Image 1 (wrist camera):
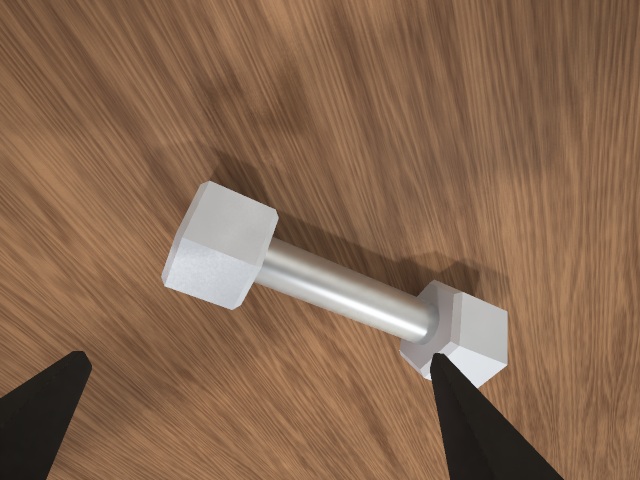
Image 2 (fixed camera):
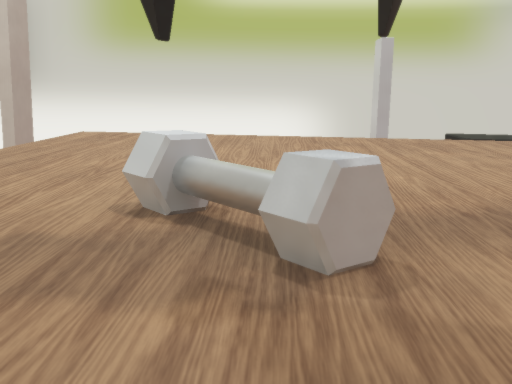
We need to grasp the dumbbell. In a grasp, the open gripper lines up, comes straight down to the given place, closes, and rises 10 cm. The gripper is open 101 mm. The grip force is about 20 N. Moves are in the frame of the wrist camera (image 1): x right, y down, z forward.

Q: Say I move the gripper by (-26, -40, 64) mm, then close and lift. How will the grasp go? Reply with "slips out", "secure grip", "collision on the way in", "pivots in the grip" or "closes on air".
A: pivots in the grip

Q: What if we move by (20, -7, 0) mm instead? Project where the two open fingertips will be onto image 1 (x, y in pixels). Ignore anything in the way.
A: (156, 334) and (501, 336)

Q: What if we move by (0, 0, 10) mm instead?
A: (107, 348) and (422, 350)

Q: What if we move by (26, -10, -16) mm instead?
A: (151, 340) and (555, 342)

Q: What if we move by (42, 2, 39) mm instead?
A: (253, 332) and (505, 333)
